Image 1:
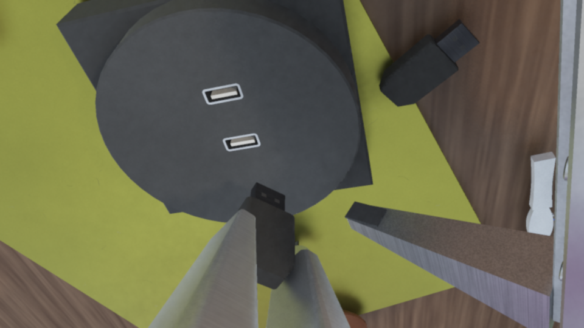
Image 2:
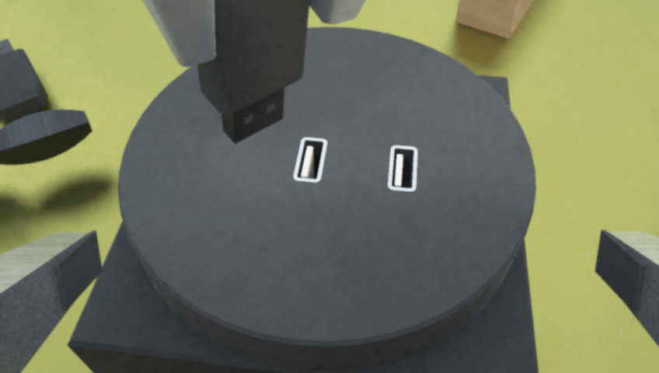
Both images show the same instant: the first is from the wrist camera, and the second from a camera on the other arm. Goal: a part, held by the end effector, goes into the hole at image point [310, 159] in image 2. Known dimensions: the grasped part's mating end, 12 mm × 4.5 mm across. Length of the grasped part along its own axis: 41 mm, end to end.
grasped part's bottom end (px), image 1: (268, 192)
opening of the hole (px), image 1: (241, 142)
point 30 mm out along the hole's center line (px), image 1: (231, 197)
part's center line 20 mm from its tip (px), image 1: (265, 229)
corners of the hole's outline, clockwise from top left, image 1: (224, 140), (255, 134), (258, 144), (228, 149)
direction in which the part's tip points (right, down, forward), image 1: [0.00, -0.55, 0.84]
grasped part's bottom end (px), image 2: (253, 124)
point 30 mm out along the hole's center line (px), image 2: (305, 60)
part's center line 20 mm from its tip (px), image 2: (252, 50)
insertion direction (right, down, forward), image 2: [0.01, 0.62, 0.78]
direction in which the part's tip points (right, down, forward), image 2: [-0.11, 0.55, 0.83]
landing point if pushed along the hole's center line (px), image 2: (263, 186)
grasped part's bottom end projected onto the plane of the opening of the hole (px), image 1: (271, 157)

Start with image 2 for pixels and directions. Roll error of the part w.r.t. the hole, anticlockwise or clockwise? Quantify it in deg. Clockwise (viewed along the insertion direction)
43° clockwise

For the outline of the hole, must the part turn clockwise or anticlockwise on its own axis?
anticlockwise

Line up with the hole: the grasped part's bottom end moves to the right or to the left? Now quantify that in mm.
11.8 mm right

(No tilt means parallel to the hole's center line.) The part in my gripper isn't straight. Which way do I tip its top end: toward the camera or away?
Away from the camera.

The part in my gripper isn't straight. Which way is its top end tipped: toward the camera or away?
Toward the camera.

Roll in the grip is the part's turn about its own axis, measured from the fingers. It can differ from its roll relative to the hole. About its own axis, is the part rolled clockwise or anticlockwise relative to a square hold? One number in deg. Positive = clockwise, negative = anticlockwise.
-10

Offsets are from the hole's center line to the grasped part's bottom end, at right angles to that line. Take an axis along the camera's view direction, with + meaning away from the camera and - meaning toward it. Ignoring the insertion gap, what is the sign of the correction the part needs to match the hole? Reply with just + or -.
+

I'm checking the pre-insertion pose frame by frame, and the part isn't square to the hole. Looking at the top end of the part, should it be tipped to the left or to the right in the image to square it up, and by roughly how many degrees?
To the left, about 6°

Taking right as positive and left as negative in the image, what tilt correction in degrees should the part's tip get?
6°

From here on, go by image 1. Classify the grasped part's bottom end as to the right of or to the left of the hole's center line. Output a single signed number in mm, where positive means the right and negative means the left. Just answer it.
12.6
